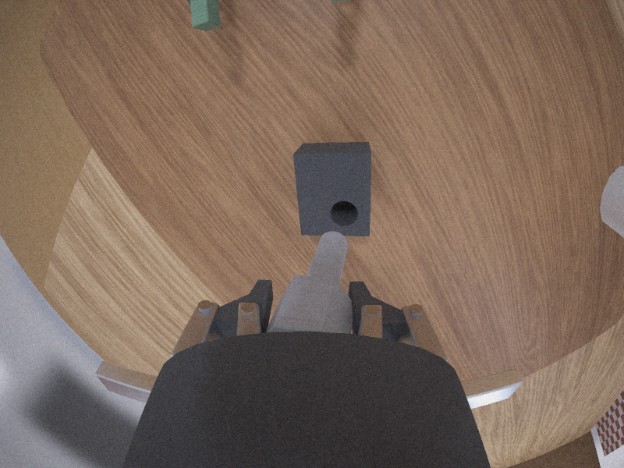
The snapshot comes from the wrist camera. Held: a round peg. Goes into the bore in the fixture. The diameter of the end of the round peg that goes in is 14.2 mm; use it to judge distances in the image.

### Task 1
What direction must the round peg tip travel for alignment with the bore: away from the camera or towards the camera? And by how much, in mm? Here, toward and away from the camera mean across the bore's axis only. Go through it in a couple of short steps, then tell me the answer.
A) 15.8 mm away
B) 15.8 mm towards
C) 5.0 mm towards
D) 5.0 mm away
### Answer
Tip at (333, 243), bore at (344, 213)
Gap along the axis ≈ 24.1 mm
Pushed straight in, it lands at (337, 220)
Its miss has a component of 7.9 px away from the camera
Scale that way ≈ 1.57 px/mm
Offset = 7.9 / 1.57 = 5.0 mm
Final answer: C
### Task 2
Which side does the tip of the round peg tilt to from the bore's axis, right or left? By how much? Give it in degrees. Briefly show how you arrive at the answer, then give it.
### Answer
Tip at (333, 243)
50 mm back along its center line: (311, 318)
If it were straight, that would be at (320, 320)
The difference has a component of 8.9 px left
At about 2.85 px/mm, that's 8.9 / 2.85 = 3.1 mm
Its tail end leans asin(3.1 / 50) = 4° that way, so its tip points right
Final answer: Right, 4°
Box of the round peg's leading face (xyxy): [319, 231, 347, 255]
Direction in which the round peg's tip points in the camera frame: [0.21, -0.50, 0.84]
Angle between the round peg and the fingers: 12°
